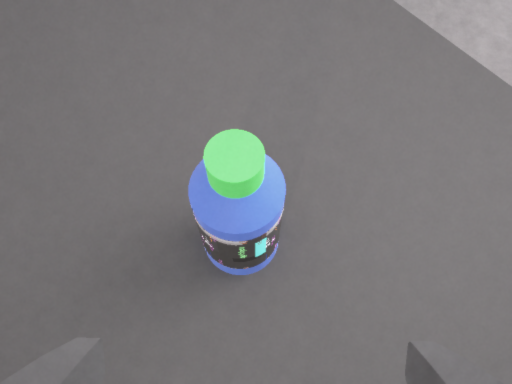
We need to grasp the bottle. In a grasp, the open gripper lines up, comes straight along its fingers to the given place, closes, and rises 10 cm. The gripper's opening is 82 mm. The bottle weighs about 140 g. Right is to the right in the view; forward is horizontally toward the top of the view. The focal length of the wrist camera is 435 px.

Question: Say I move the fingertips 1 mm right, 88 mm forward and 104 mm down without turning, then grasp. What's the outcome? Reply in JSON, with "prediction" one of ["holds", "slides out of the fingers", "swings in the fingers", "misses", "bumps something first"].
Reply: {"prediction": "holds"}
